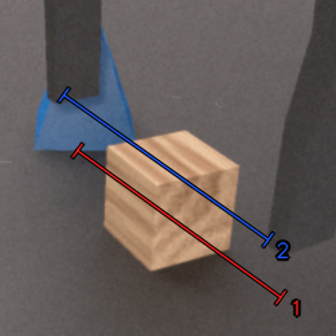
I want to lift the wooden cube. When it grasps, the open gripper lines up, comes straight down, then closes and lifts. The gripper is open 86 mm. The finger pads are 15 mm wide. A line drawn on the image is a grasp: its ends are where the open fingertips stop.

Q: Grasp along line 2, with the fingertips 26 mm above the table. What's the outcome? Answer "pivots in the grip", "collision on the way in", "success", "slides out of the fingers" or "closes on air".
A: closes on air
